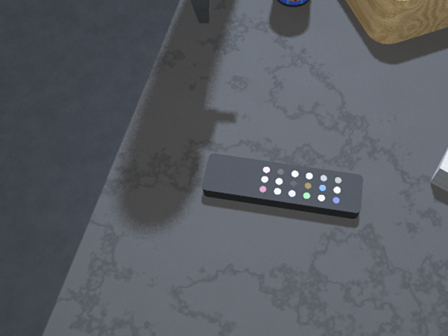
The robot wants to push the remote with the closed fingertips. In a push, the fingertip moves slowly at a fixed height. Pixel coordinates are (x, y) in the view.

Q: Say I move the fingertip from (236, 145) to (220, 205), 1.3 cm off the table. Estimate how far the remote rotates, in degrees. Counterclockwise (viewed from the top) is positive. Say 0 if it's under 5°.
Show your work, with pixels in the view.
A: In the view, it goes mostly down.
The center of mass is at (282, 185).
The push's line passes left of the center of mass.
Pushing down, left of the center of mass, turns it counterclockwise.
Answer: 33
